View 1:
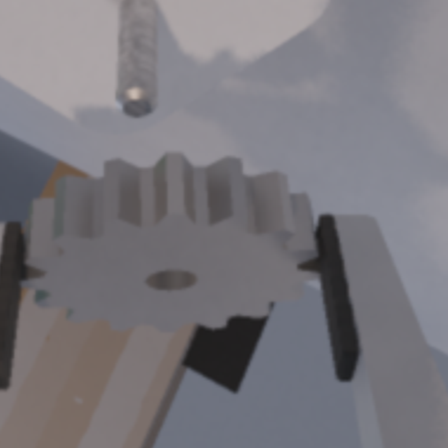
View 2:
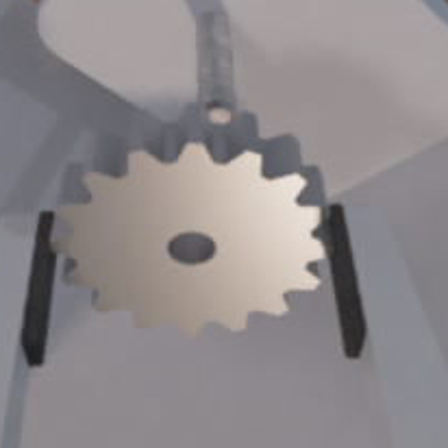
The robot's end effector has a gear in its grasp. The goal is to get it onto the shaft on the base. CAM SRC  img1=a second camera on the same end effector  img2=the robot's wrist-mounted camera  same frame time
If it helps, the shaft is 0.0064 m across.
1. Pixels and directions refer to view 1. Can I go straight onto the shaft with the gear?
Not yet. Swing the gear's rear end 8° nearer to the camera, pivoting on its leading end. Shift the gear 4.7 mm to the left and 2.5 mm nearer to the camera. Then slide it straight on.

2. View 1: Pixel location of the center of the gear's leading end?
[169, 224]

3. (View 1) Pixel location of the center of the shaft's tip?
[136, 108]

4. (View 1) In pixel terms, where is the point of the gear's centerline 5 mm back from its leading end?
[170, 260]

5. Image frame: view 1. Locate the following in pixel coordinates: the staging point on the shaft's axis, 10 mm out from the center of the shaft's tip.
[135, 162]

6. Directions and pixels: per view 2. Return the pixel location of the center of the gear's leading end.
[191, 205]

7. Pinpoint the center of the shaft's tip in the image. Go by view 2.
[217, 117]

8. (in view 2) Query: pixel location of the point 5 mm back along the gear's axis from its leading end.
[191, 232]

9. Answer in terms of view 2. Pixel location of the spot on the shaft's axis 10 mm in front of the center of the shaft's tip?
[220, 167]

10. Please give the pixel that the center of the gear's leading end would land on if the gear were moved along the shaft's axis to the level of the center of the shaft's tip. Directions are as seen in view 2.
[189, 107]

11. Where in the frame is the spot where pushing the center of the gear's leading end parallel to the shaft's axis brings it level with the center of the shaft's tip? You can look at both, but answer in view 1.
[167, 118]
